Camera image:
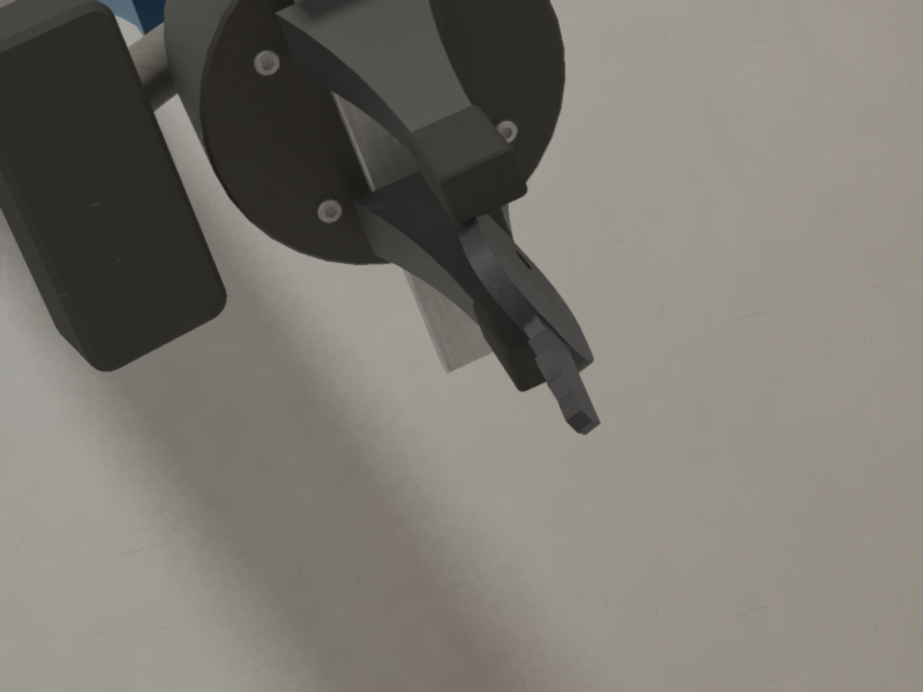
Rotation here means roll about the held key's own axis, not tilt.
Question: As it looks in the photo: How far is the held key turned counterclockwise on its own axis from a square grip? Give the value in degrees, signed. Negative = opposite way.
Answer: 20.5
